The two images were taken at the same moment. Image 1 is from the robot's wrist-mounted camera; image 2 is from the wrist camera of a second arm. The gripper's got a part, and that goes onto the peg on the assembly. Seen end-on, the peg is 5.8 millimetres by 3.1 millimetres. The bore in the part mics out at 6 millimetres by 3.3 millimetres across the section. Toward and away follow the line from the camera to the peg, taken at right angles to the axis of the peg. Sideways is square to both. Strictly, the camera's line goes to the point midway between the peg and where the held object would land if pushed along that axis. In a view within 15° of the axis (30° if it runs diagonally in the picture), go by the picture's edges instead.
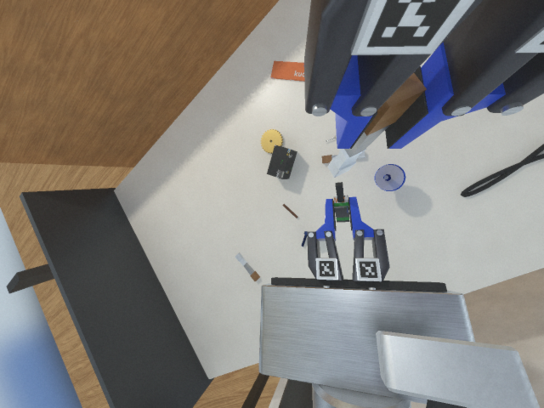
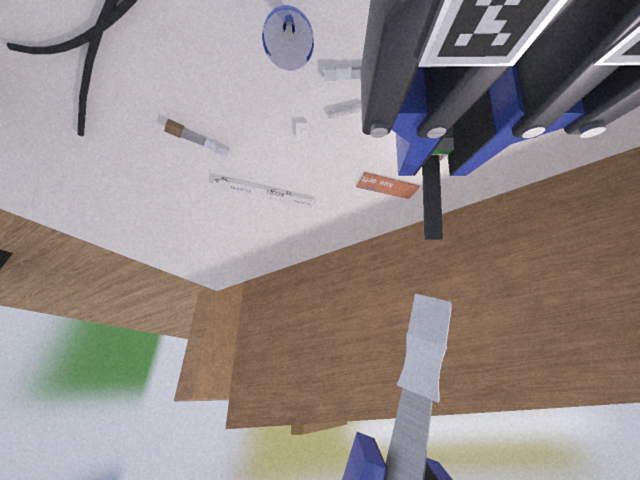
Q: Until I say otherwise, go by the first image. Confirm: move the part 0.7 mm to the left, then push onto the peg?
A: No. Swing the part's tail end 17° to the left and 13° further from the camera, pivoting on its leading end. Roll it 27° clockwise, as seen from its tail end. Then make that move, and guide it straight on.
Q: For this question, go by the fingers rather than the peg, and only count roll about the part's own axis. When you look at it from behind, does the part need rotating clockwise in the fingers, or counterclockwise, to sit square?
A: clockwise
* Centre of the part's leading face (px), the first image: [338, 168]
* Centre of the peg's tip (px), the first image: [339, 184]
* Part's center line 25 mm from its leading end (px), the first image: [349, 153]
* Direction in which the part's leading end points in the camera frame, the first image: [0.03, 0.22, 0.98]
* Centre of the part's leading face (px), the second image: [433, 300]
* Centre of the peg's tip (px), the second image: [433, 239]
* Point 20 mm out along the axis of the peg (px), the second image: [435, 292]
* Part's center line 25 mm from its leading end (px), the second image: [421, 371]
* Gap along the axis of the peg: 22.9 mm
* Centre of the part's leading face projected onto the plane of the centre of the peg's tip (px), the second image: [431, 239]
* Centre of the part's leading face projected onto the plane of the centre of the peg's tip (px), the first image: [339, 183]
